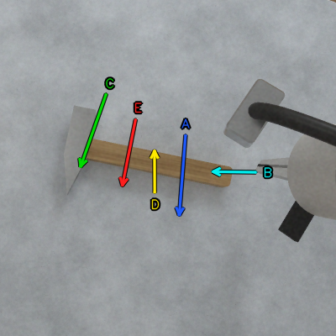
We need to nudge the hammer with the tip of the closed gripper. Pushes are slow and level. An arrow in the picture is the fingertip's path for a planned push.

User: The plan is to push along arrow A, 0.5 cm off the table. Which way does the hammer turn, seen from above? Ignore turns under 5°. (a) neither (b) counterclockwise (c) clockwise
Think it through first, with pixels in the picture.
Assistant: The push goes from (185, 135) to (179, 214).
In the picture, it goes mostly down.
The center of mass is at (86, 145).
The push's line passes right of the center of mass.
Pushing down, right of the center of mass, turns it clockwise.
Answer: c
